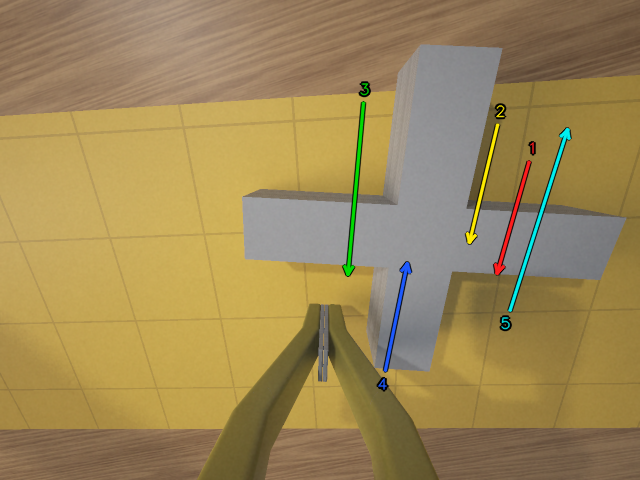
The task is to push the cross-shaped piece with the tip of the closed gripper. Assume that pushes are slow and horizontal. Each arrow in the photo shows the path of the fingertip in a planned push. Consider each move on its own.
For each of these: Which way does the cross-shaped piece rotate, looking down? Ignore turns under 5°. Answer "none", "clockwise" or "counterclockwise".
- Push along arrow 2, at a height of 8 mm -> clockwise
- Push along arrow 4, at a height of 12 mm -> none
